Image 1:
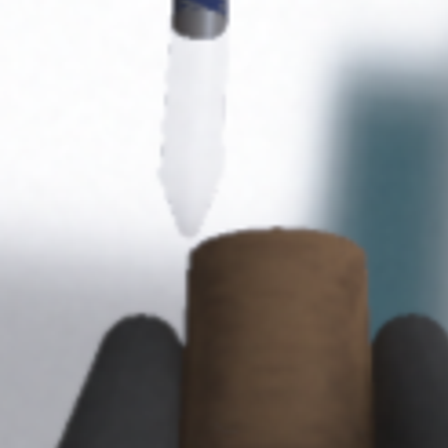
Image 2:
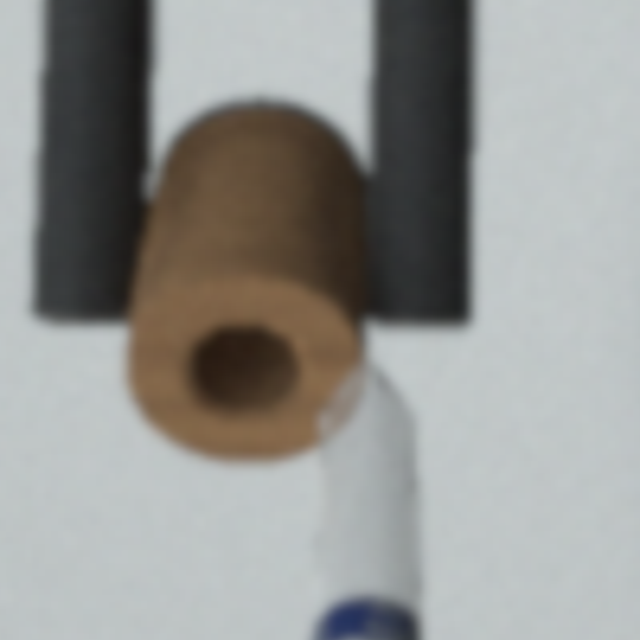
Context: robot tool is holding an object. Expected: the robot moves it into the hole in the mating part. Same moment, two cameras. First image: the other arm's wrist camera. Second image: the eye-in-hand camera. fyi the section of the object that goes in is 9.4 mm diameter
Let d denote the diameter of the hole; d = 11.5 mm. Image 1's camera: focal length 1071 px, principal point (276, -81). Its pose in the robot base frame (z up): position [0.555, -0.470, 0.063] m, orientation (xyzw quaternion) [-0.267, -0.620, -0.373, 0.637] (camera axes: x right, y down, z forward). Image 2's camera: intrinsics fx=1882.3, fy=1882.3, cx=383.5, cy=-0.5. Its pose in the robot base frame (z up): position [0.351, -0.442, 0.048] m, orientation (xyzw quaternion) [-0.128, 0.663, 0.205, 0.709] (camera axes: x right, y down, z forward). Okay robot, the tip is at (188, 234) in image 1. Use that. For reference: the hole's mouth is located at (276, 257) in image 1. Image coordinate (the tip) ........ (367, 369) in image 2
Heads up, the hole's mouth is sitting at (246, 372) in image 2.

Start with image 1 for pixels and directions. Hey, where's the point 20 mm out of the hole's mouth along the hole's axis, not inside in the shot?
(276, 126)
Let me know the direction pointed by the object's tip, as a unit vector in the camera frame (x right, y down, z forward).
[0.00, 0.79, -0.61]
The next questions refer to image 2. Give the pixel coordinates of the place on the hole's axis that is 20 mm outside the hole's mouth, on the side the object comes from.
(234, 508)
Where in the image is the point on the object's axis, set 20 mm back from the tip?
(367, 512)
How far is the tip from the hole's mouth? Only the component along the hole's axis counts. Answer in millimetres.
2.3 mm
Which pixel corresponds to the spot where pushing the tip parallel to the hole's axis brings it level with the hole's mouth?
(367, 355)
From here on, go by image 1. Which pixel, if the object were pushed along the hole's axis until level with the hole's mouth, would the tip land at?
(187, 251)
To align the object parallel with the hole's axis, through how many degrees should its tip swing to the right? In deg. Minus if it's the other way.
0
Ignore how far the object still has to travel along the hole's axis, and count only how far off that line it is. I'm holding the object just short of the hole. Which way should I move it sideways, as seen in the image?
Right.
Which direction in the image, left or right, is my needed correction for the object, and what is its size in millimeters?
Right, 12.5 mm
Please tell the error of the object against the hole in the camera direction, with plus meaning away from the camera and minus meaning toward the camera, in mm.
-1.9 mm
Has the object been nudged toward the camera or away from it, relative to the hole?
Toward it
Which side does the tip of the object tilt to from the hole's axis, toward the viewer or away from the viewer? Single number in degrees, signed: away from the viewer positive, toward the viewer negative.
-2
